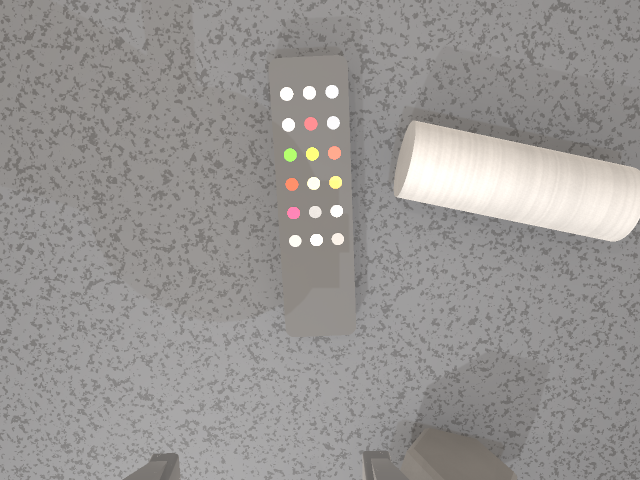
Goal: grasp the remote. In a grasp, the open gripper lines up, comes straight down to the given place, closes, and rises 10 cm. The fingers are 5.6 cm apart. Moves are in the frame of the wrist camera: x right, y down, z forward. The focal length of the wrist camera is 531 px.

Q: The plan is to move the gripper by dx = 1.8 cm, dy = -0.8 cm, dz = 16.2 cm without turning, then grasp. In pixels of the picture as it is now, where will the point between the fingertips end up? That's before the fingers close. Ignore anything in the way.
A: [325, 346]

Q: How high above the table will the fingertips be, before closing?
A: 0.5 cm

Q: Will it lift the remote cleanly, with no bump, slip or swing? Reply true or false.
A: false

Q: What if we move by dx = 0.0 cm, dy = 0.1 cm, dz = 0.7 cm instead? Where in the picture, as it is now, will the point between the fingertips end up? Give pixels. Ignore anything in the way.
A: [273, 471]

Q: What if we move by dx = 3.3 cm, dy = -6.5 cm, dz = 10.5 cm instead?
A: [355, 257]

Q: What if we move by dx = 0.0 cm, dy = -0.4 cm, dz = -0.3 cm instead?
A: [270, 468]
